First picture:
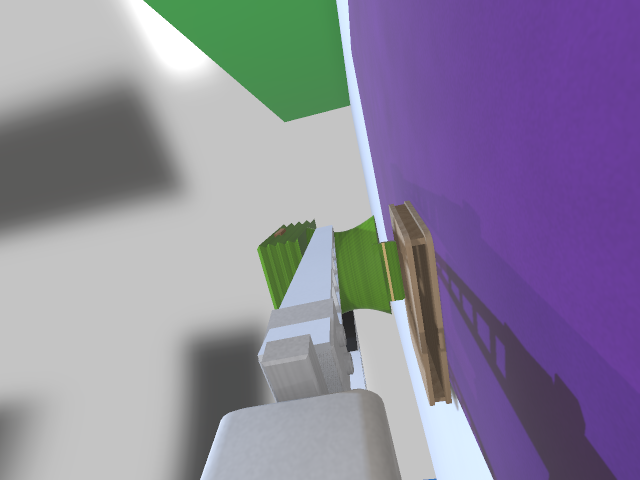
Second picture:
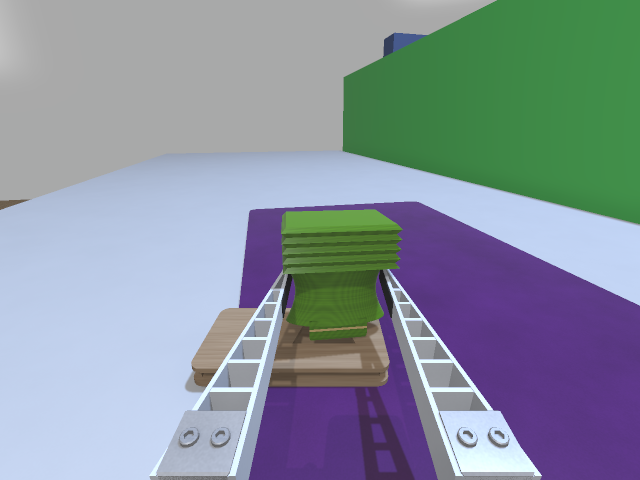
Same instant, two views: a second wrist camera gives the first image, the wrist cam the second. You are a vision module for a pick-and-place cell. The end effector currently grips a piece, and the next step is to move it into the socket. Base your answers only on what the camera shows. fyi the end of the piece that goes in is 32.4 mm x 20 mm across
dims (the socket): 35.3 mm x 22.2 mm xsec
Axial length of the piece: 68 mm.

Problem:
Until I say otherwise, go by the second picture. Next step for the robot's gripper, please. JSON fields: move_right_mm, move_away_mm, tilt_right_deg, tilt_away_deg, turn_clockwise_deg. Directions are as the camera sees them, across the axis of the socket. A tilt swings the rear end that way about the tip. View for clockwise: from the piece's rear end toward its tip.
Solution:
{"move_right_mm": -6.9, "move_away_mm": 0.0, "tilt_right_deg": 0, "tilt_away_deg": -4, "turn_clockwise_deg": 7}
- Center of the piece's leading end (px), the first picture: (399, 263)
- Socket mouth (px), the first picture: (403, 274)
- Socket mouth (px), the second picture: (324, 331)
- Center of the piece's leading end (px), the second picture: (335, 329)
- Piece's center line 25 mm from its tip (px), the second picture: (336, 290)
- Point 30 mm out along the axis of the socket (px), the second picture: (323, 286)
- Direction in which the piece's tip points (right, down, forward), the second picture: [0.00, 0.96, 0.28]
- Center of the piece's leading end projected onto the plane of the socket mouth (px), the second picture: (335, 331)
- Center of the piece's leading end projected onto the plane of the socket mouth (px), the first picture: (401, 263)
